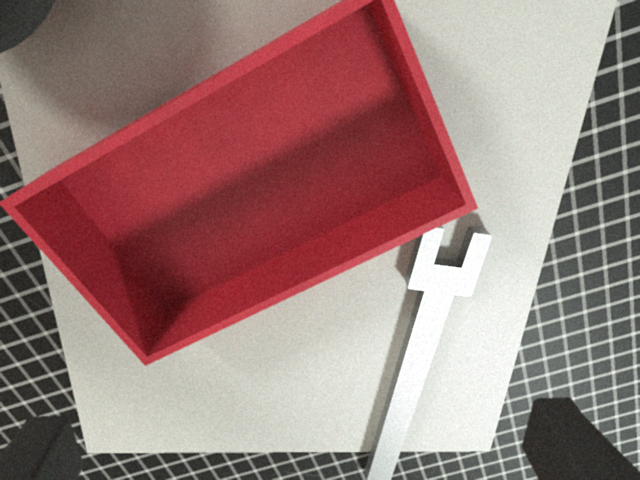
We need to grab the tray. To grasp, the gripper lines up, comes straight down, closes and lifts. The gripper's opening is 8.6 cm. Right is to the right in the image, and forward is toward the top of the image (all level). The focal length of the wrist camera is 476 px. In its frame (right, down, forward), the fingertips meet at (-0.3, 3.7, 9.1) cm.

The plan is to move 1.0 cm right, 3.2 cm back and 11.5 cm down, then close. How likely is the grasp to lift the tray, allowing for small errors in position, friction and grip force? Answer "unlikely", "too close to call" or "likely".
too close to call
